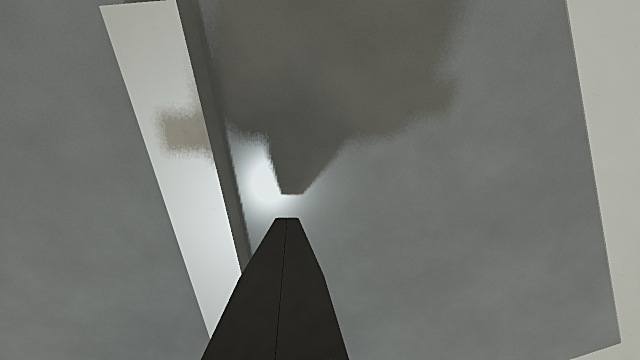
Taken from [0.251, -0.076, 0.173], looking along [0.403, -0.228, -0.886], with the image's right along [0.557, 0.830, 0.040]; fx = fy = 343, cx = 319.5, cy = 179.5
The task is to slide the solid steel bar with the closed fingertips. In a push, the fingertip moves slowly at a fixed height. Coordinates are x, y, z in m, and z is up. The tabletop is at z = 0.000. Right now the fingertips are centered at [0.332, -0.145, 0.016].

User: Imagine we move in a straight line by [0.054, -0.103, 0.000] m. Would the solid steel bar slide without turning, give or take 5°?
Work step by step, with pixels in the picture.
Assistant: The push goes from [287, 219] to [212, 346].
In the picture, it goes mostly down.
The center of mass is at [208, 221]. Projected to the push's height, it's at [205, 226].
The push's line passes right of the center of mass.
Pushing down, right of the center of mass, turns it clockwise.
Answer: No

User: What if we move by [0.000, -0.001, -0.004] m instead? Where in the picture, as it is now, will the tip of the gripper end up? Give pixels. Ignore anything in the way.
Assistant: [285, 217]

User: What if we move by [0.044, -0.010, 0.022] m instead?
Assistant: [318, 305]
